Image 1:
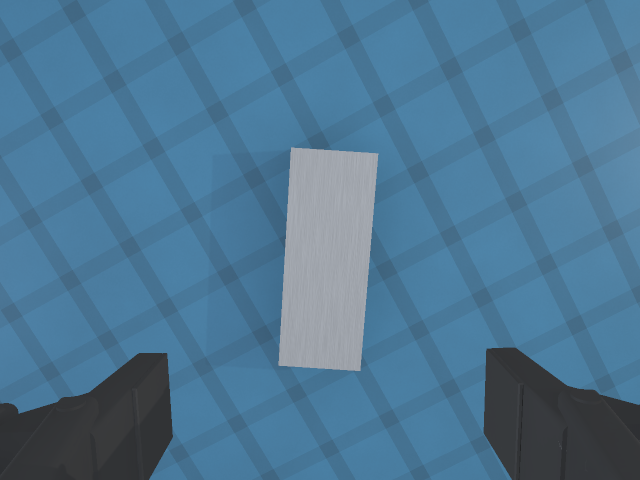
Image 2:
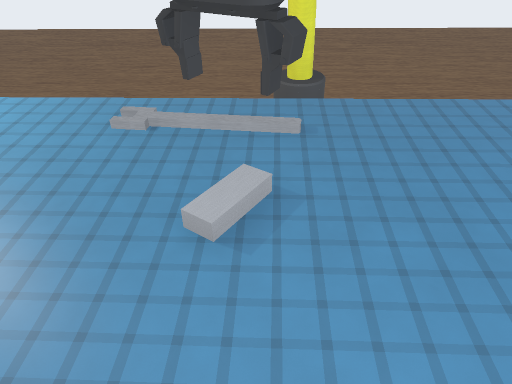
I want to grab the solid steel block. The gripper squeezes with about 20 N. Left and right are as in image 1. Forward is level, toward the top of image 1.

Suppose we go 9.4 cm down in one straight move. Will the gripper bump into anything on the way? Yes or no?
No
